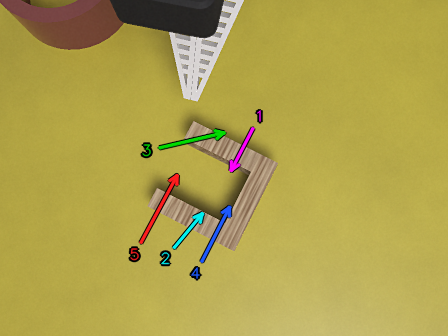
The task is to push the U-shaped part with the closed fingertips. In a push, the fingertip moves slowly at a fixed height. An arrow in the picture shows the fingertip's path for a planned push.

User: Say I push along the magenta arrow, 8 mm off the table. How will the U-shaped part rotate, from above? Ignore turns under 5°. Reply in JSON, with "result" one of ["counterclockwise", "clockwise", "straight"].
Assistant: {"result": "straight"}
